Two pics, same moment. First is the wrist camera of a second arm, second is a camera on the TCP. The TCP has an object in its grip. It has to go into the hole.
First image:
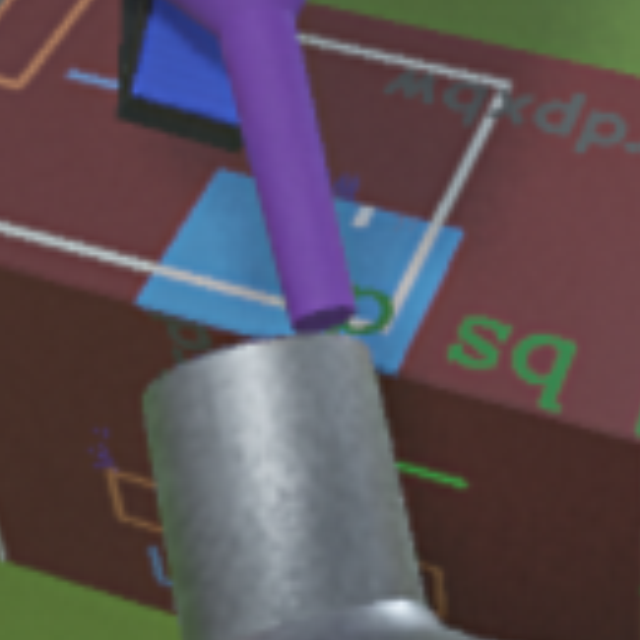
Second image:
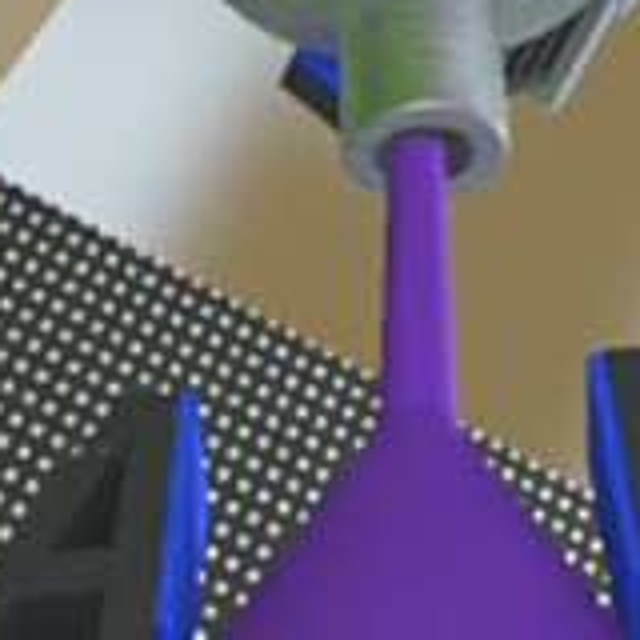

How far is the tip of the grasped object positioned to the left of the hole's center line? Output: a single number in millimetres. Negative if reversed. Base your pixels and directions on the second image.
1
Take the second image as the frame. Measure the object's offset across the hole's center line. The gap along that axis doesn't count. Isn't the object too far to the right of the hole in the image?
No
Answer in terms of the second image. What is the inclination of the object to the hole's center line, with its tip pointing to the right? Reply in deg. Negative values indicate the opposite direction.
2
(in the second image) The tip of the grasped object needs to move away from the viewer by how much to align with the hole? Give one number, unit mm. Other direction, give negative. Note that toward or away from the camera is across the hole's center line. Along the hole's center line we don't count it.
6
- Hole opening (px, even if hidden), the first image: [256, 372]
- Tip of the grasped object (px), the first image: [324, 319]
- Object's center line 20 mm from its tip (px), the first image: [267, 77]
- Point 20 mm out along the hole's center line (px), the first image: [206, 113]
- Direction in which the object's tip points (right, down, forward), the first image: [0.27, 0.84, -0.47]
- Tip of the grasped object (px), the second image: [415, 151]
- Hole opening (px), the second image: [424, 155]
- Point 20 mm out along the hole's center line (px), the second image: [432, 359]
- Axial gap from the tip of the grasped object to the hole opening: 4 mm
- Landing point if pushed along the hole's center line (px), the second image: [413, 117]
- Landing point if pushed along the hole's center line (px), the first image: [334, 368]
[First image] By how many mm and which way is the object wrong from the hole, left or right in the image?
5 mm right
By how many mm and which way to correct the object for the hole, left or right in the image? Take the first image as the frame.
5 mm left
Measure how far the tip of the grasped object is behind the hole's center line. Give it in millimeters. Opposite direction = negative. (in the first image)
3
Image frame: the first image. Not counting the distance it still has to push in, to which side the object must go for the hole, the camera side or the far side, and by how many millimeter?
To the camera side, 3 mm.
